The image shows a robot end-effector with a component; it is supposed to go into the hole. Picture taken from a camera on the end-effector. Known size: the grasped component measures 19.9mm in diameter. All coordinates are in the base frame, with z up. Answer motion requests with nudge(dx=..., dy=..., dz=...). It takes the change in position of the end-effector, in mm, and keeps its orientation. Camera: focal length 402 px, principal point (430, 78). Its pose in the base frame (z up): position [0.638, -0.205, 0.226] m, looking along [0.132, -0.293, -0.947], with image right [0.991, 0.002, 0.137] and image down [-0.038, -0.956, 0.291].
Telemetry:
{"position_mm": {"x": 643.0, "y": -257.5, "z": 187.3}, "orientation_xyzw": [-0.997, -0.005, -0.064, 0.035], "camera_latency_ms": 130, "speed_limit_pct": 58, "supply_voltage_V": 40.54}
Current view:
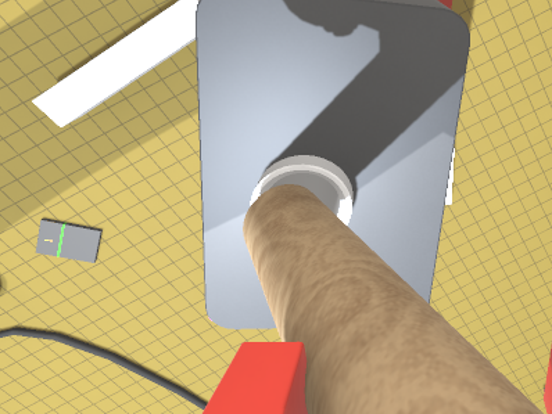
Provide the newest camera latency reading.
130 ms

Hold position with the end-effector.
nudge(dx=0.0, dy=0.0, dz=0.0)

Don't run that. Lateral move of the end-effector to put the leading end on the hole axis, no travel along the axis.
nudge(dx=3.8, dy=0.2, dz=0.0)
